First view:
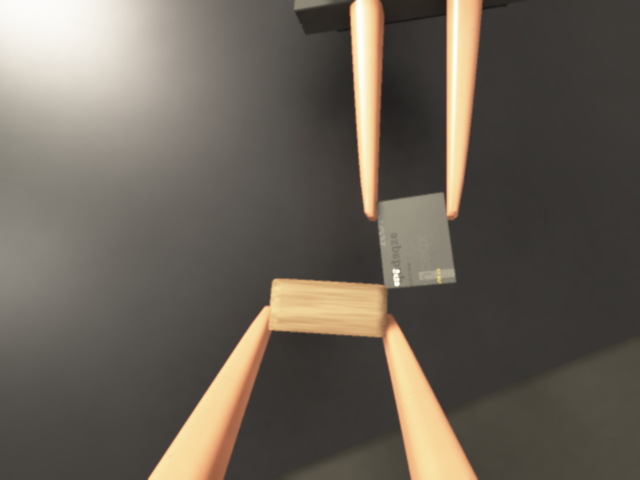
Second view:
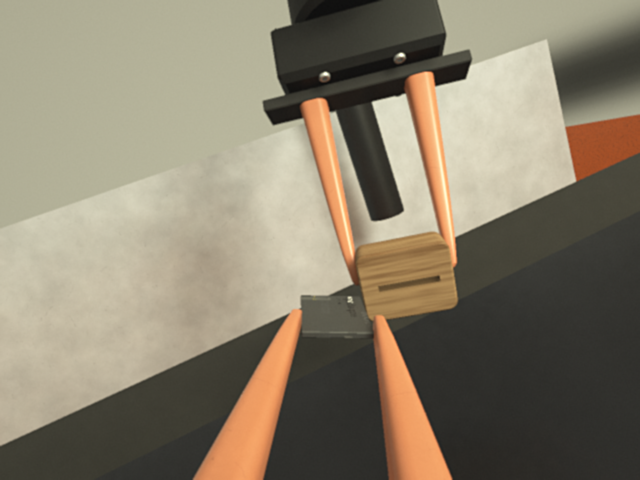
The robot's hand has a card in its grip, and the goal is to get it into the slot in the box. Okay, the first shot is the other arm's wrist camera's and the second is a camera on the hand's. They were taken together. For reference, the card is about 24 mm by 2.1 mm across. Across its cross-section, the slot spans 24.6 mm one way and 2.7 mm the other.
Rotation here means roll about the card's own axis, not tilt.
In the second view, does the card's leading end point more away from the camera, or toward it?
Away
